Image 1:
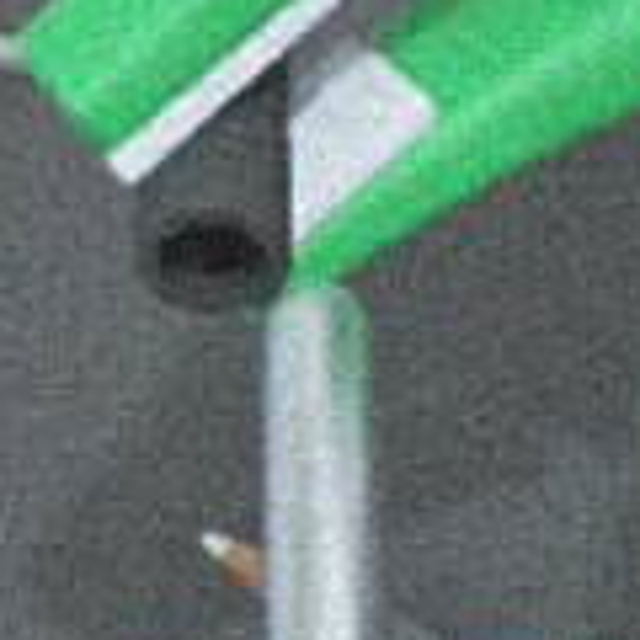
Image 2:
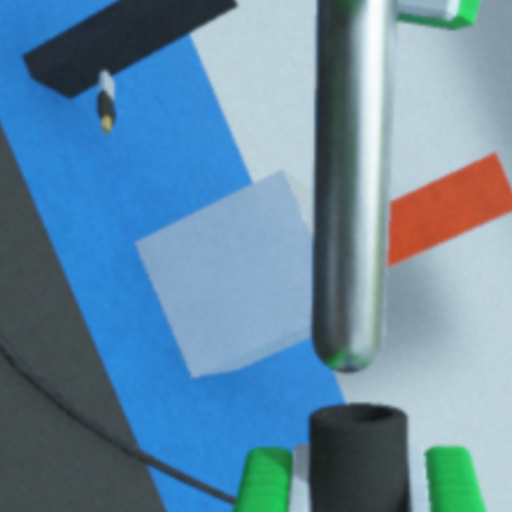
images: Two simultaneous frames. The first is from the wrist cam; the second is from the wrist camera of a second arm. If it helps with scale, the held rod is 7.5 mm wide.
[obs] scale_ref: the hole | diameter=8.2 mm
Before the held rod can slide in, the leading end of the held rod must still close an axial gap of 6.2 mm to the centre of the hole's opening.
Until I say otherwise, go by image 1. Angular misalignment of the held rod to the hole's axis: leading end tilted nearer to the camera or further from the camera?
Further
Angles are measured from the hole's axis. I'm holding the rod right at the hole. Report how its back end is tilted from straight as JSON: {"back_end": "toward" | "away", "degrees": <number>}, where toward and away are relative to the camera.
{"back_end": "toward", "degrees": 3}
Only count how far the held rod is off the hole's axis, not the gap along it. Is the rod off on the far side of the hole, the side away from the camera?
No
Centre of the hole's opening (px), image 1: [213, 264]
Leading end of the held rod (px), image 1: [315, 301]
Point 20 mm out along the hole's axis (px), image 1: [208, 488]
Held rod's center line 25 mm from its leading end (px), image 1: [327, 597]
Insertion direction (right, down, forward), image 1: [-0.04, -0.83, 0.55]
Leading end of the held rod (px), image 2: [346, 372]
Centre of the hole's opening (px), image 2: [358, 413]
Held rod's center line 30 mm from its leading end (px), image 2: [355, 59]
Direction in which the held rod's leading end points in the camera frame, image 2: [-0.03, 0.97, 0.24]
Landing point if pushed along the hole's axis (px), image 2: [347, 430]
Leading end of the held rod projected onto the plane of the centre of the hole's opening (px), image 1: [313, 235]
